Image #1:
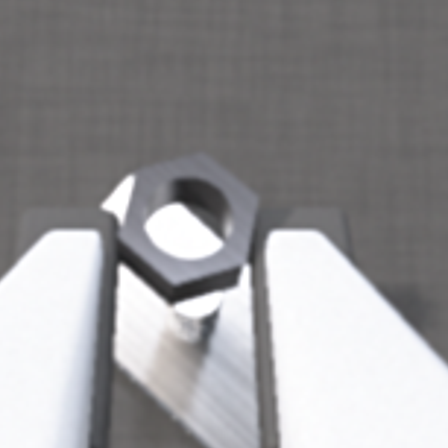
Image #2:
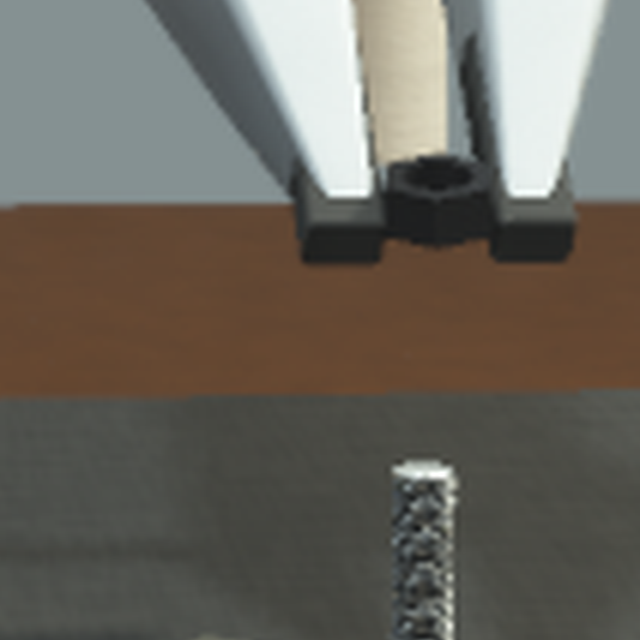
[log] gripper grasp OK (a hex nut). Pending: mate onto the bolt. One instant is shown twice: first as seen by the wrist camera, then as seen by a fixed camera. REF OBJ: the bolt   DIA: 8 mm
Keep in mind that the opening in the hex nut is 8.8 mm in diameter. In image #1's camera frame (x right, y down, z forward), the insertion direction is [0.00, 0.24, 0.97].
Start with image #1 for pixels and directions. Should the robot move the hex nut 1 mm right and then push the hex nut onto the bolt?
Not yet. Tilt the hex nut's tail end 4° left and 13° down in the image, pivoting on its leading end. Then make that move, and push it straight on.
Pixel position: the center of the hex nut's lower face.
(184, 243)
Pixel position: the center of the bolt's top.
(194, 286)
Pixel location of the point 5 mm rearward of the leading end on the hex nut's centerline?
(187, 223)
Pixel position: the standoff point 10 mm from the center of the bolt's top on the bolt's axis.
(195, 274)
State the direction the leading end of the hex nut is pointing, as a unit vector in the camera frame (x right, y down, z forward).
[-0.06, 0.46, 0.89]
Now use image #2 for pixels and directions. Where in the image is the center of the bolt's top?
(424, 470)
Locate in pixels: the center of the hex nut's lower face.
(438, 226)
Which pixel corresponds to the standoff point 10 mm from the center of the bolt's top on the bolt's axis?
(425, 392)
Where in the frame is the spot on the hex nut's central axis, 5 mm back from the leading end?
(437, 189)
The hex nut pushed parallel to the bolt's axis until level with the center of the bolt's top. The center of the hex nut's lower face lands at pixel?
(434, 469)
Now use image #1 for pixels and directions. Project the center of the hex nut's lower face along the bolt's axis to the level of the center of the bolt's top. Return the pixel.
(184, 286)
